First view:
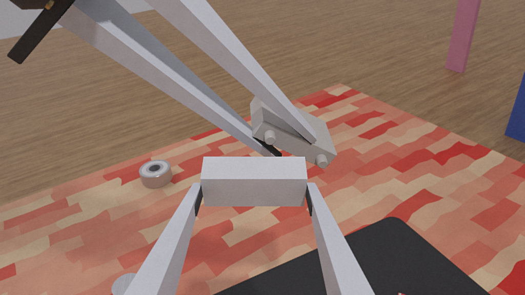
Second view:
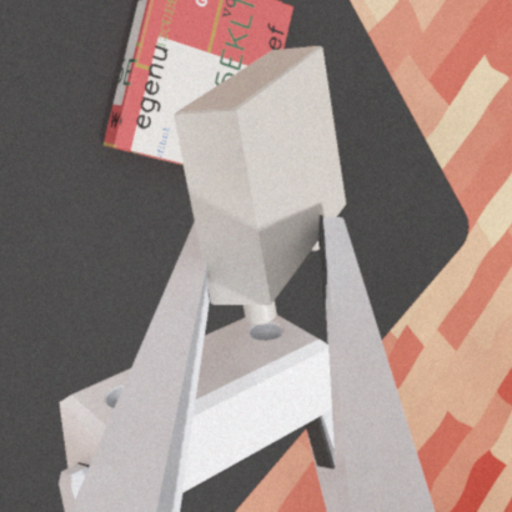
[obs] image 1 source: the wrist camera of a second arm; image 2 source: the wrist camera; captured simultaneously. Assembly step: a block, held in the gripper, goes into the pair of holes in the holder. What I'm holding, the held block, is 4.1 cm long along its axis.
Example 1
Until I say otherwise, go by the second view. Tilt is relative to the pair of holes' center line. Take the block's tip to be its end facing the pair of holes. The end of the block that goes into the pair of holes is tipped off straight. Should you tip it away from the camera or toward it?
away

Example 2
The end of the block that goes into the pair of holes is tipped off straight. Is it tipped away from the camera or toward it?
toward

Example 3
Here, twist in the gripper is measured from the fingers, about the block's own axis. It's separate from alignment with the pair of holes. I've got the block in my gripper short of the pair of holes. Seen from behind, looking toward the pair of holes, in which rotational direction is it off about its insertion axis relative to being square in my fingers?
Clockwise

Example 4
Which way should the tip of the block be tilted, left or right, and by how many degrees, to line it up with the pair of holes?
Left, 7.2 degrees

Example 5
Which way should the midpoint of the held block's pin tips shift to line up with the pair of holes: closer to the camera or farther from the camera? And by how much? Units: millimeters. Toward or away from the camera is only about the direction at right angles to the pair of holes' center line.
closer, 11 mm

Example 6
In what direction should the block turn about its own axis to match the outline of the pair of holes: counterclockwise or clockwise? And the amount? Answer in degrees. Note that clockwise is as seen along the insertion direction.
clockwise, 30.5°
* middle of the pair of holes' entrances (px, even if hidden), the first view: [255, 170]
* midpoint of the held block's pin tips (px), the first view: [297, 153]
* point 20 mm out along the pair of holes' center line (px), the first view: [256, 143]
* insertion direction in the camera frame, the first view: [0.00, 0.68, -0.73]
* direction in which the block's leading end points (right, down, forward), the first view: [0.06, 0.58, -0.81]
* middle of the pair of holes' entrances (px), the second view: [199, 361]
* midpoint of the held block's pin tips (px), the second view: [290, 279]
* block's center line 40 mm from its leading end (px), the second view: [256, 82]
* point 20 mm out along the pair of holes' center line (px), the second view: [192, 266]
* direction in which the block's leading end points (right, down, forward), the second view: [0.16, 0.95, 0.28]
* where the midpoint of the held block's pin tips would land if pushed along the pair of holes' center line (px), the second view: [292, 325]
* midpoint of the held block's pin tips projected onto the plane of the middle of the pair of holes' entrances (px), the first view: [298, 167]

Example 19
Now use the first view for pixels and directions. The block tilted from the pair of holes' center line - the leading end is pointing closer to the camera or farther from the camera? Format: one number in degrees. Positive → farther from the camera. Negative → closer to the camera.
-7.5

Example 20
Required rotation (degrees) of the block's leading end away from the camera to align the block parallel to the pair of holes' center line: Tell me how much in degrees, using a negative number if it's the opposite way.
7.5

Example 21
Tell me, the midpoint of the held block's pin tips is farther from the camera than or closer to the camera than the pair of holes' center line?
closer

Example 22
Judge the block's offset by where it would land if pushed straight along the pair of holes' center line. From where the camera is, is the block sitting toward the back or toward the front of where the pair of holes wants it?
front
